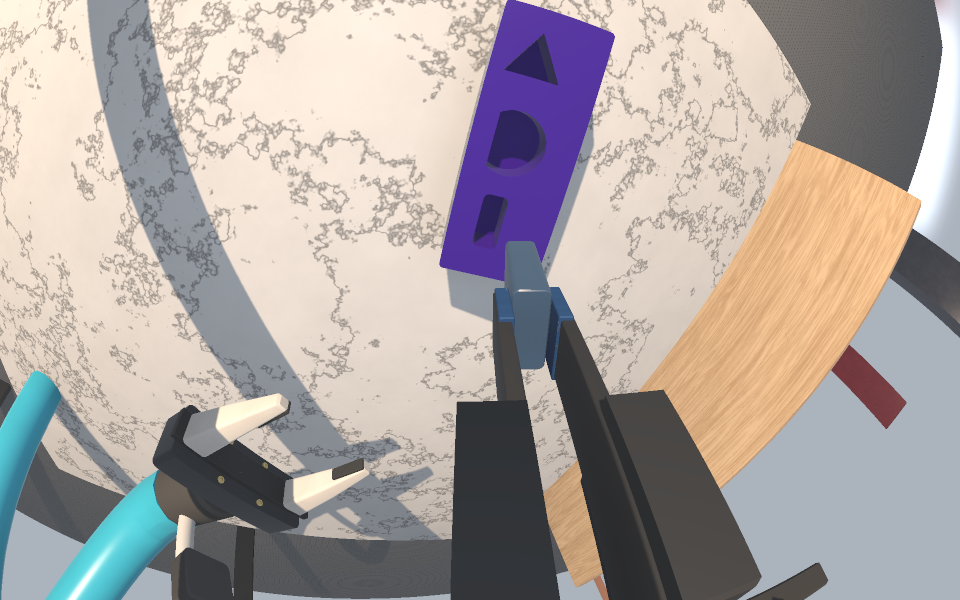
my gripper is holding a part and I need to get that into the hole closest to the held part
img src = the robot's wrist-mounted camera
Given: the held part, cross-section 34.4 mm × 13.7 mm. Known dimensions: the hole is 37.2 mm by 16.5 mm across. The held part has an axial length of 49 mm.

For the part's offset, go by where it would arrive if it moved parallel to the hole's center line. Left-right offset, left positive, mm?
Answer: -11.2 mm

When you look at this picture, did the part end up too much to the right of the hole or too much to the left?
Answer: right

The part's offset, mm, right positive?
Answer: 11.2 mm

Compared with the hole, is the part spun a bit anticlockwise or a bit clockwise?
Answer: anticlockwise

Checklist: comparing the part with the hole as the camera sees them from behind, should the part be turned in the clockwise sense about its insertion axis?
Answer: Yes

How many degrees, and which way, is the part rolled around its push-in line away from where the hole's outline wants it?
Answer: 14° counterclockwise.

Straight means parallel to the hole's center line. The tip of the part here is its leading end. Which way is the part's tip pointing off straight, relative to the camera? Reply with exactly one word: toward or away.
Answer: away

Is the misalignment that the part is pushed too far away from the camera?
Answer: Yes
